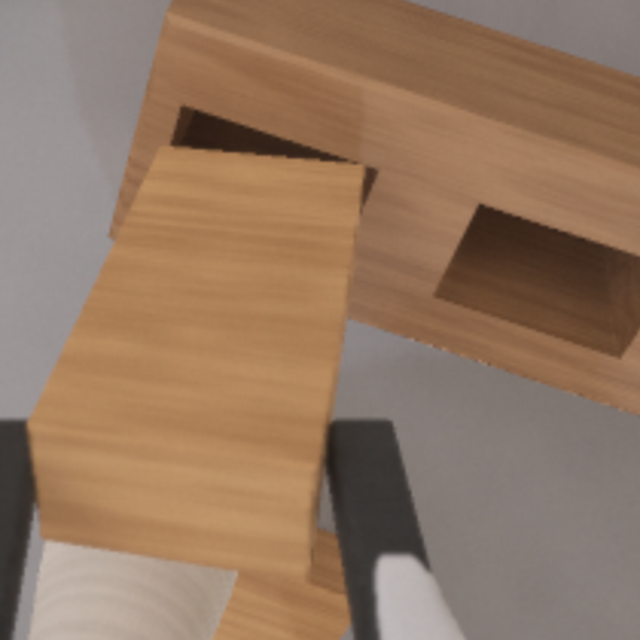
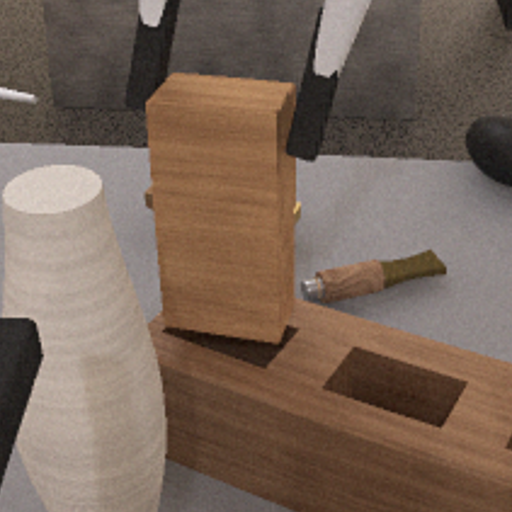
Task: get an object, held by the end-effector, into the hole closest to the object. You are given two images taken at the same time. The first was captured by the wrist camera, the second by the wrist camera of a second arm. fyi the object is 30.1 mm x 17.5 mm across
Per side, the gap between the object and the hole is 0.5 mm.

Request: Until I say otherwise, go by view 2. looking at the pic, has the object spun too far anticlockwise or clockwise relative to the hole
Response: anticlockwise
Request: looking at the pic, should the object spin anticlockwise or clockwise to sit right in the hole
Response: clockwise
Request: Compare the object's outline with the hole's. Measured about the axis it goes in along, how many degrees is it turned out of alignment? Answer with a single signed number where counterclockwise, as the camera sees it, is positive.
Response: +15 degrees
